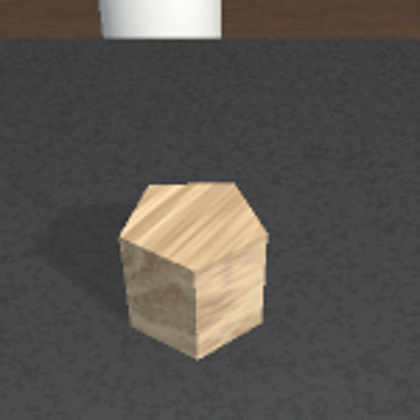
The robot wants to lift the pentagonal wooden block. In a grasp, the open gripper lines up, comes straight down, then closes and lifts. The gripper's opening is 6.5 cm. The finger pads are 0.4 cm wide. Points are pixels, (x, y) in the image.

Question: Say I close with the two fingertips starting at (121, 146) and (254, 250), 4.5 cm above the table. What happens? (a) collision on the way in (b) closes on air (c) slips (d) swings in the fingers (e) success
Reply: b
